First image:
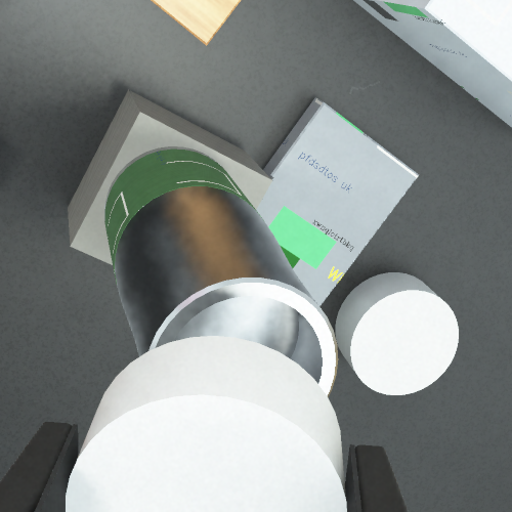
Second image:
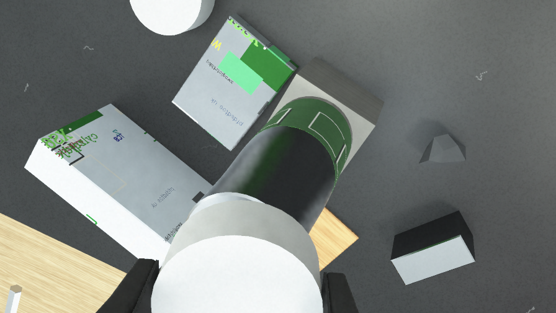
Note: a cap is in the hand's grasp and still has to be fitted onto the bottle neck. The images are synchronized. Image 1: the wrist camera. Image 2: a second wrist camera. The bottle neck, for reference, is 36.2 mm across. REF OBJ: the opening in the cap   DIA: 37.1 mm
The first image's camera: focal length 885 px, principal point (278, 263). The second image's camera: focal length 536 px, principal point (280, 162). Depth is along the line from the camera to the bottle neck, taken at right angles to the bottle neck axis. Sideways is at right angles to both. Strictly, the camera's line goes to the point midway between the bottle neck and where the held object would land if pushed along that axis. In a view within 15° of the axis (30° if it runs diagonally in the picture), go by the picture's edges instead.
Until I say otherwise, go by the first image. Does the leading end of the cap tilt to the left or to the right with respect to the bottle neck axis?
right

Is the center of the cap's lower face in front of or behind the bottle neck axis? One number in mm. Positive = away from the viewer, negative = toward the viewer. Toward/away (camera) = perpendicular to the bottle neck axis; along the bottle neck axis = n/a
1.9

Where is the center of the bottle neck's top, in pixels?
(244, 371)

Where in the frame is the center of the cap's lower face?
(217, 447)

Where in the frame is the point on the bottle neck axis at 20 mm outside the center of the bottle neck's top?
(269, 425)

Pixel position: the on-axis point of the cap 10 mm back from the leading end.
(211, 483)

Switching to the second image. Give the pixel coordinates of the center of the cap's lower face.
(243, 268)

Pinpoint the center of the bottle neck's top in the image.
(237, 246)

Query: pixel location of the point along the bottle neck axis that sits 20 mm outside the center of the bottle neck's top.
(211, 284)

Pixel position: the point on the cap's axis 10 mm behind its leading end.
(240, 289)

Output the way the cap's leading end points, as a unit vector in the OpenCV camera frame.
[0.02, -0.36, 0.93]

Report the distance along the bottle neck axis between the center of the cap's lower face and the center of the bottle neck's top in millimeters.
17.0 mm

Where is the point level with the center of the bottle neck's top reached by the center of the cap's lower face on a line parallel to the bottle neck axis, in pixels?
(262, 237)

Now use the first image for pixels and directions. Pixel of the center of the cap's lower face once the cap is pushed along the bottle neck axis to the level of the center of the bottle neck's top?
(201, 398)

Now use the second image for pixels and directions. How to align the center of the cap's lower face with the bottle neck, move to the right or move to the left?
left

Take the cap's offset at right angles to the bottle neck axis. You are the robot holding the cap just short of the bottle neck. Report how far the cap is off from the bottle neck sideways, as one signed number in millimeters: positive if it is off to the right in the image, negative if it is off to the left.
+4.9 mm
